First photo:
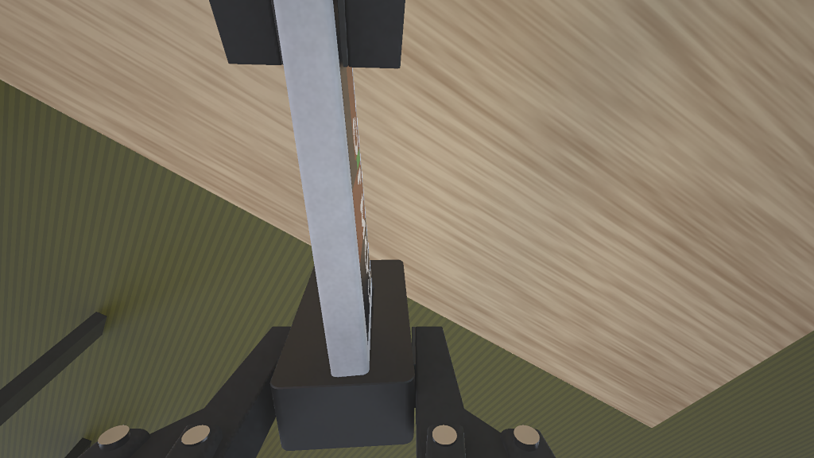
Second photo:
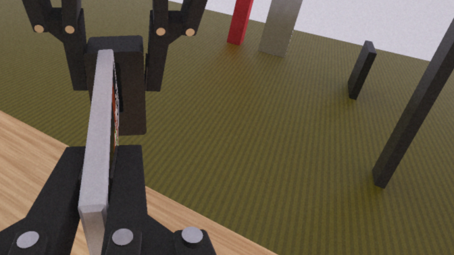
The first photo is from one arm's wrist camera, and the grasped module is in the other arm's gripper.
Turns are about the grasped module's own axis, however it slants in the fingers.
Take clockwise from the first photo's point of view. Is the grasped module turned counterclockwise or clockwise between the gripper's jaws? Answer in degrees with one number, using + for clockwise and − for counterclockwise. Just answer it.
-0.7
